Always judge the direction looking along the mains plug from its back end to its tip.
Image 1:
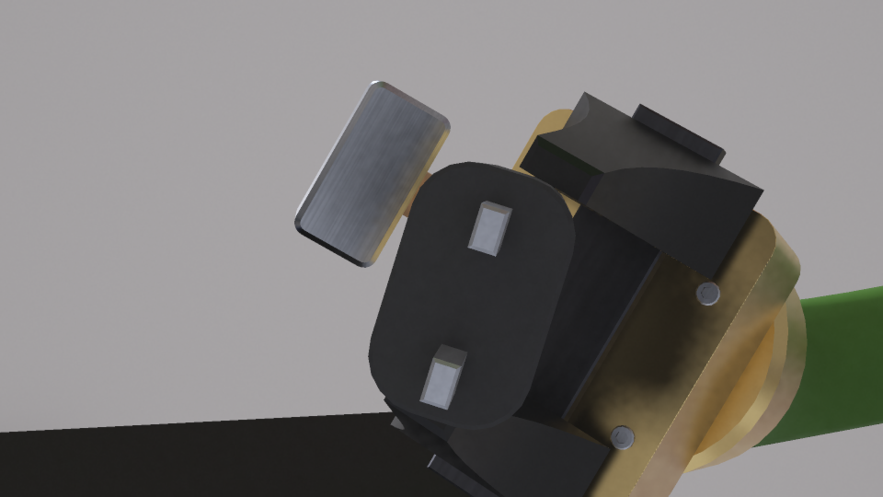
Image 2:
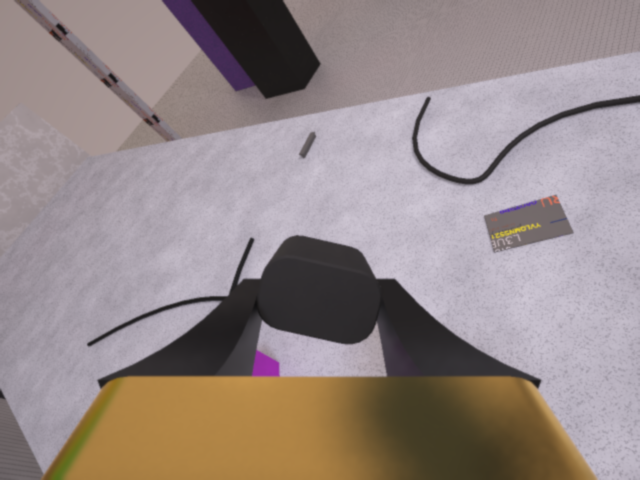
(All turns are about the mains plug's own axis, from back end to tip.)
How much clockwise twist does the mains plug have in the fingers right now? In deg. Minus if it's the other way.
13
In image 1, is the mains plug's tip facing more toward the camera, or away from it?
Toward
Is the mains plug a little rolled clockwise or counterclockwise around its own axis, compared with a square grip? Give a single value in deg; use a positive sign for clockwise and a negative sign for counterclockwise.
13
